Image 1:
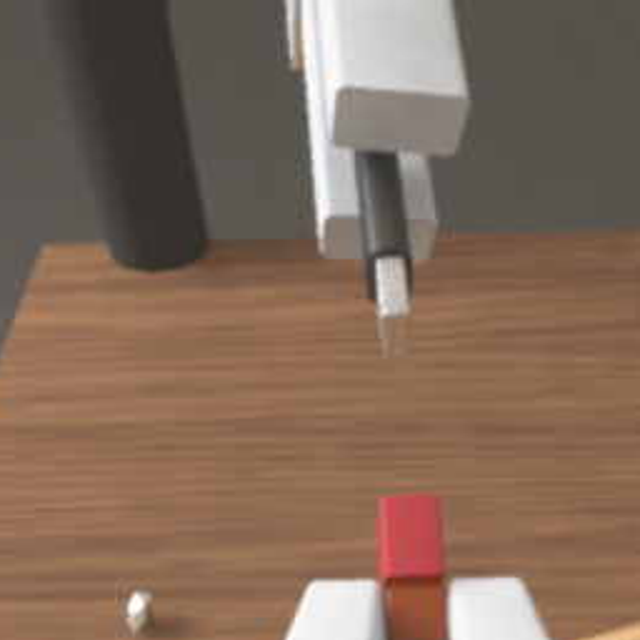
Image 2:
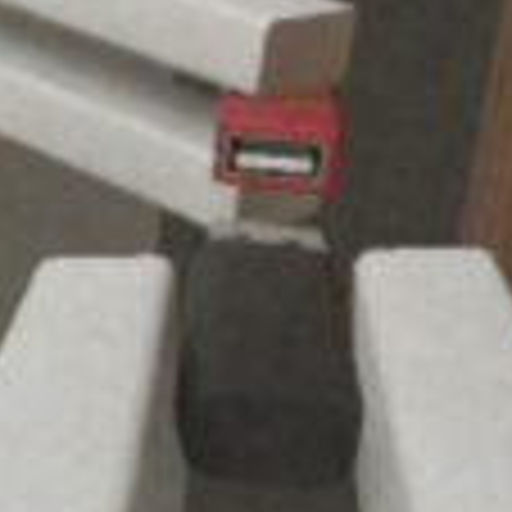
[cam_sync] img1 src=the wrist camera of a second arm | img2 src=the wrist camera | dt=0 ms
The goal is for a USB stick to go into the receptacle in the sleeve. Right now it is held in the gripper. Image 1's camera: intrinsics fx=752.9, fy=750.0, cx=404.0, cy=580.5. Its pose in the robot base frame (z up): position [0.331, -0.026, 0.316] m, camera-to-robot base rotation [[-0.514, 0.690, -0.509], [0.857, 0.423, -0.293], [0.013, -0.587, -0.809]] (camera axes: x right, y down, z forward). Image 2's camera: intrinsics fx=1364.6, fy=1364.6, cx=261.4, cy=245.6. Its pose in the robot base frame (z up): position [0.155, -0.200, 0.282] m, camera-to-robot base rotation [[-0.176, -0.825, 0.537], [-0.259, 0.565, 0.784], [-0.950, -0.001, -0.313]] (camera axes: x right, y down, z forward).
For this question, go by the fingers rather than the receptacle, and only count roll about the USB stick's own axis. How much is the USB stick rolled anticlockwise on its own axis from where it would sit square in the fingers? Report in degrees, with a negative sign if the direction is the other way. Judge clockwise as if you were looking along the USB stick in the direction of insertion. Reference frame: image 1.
-9.1
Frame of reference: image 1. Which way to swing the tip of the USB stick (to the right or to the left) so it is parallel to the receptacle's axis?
Left
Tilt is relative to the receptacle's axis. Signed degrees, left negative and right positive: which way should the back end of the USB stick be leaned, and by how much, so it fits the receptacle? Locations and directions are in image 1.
+2.2°
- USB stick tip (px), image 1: [396, 337]
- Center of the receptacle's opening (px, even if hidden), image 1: [406, 515]
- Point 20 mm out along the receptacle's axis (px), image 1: [399, 407]
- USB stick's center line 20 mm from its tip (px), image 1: [385, 245]
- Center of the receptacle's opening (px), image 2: [274, 158]
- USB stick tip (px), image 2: [264, 243]
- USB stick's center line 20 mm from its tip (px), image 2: [266, 305]
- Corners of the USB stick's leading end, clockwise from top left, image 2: [212, 216], [321, 230], [315, 269], [207, 255]
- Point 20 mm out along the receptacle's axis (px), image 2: [274, 204]
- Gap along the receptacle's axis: 33.4 mm
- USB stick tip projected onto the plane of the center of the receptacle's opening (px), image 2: [266, 159]
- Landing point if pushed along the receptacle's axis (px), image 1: [408, 513]
